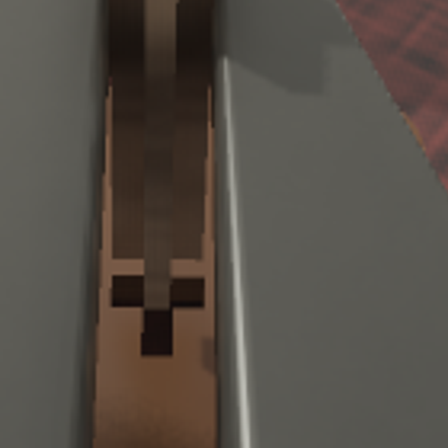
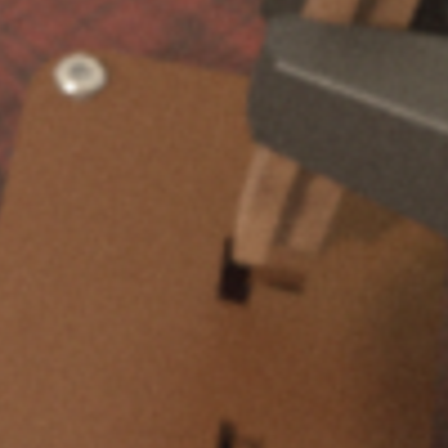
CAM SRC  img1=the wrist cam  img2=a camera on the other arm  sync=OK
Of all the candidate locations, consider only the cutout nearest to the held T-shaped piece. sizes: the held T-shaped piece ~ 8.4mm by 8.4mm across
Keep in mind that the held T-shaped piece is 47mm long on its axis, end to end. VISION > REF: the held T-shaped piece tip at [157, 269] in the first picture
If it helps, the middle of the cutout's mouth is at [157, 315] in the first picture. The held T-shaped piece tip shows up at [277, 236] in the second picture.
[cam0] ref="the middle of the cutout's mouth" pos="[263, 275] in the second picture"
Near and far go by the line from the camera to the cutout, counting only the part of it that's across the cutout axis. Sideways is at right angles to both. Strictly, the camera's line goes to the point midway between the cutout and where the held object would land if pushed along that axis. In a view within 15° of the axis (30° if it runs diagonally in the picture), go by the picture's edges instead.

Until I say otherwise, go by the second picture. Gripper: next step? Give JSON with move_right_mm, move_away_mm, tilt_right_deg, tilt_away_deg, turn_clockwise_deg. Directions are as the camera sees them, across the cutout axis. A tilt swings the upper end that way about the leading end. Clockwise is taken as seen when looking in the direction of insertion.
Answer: {"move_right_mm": 0.0, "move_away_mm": 0.1, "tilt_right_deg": 0, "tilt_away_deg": 0, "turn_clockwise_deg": 0}
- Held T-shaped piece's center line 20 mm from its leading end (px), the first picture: [159, 127]
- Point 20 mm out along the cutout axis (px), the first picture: [159, 181]
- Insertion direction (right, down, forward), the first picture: [0.00, 0.76, 0.65]
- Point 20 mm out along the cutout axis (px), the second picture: [305, 159]
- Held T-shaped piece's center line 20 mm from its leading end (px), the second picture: [321, 114]
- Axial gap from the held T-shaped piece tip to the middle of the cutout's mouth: 7.2 mm
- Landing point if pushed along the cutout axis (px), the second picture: [262, 276]
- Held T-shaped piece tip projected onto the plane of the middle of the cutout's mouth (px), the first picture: [156, 315]
